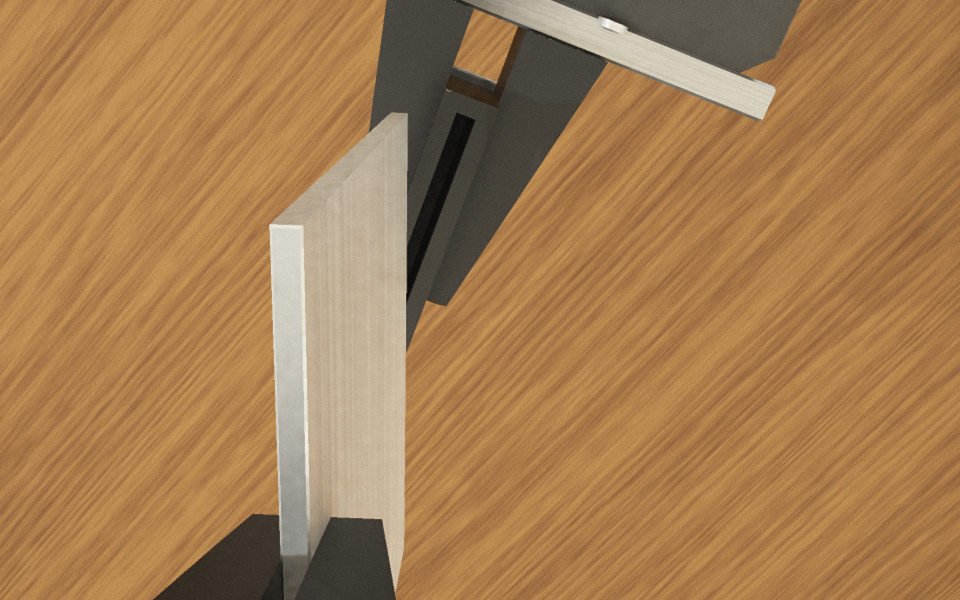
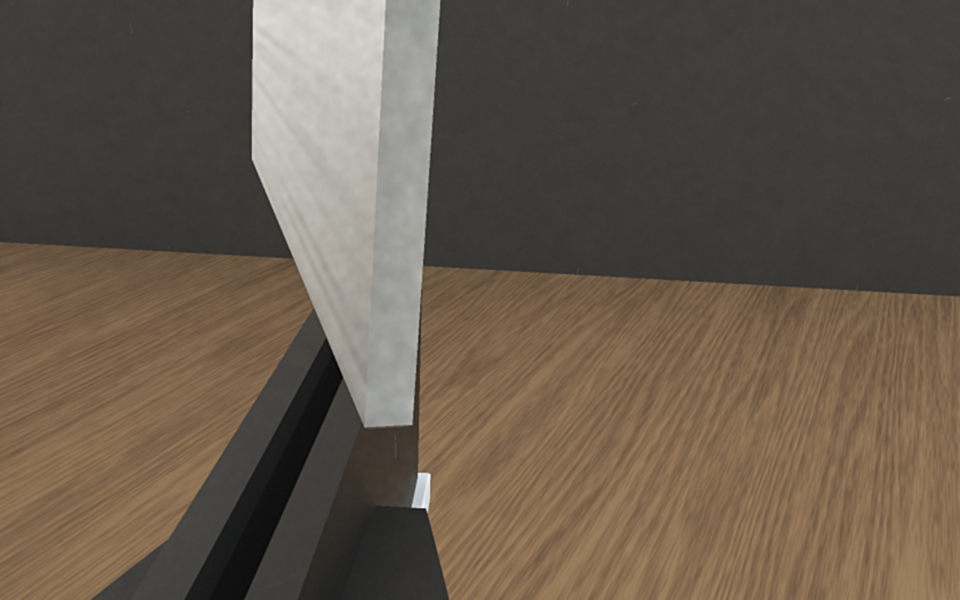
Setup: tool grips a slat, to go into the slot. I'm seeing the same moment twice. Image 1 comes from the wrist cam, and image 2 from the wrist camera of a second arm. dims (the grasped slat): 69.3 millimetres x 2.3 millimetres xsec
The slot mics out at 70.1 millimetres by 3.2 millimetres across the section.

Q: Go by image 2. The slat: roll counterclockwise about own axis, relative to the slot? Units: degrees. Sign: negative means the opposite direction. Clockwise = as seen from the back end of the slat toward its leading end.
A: 19.2

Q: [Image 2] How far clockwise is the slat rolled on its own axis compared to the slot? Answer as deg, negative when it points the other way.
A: -19.2

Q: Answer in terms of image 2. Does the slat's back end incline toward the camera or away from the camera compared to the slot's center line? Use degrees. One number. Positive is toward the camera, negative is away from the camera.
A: -0.2

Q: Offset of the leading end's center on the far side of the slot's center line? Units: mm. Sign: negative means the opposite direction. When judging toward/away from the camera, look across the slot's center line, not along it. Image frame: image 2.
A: -0.2

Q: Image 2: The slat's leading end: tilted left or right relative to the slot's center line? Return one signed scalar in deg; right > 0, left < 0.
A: -2.5

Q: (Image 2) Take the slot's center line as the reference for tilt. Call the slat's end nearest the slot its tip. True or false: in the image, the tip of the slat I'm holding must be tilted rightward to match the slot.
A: True

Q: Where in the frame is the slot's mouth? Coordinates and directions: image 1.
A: (390, 320)

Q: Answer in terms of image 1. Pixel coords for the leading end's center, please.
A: (398, 344)

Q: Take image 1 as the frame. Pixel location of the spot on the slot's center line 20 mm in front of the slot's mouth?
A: (380, 363)

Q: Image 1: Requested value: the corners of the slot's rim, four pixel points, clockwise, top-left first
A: (456, 112), (475, 119), (331, 504), (313, 498)

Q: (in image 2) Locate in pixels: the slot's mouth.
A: (327, 370)

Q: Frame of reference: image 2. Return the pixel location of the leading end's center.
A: (300, 241)

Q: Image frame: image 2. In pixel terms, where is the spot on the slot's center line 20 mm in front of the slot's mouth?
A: (324, 133)

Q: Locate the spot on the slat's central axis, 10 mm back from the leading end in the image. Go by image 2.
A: (303, 115)

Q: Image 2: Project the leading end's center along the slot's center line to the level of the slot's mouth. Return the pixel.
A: (302, 372)

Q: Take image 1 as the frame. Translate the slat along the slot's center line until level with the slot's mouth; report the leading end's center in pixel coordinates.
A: (402, 320)
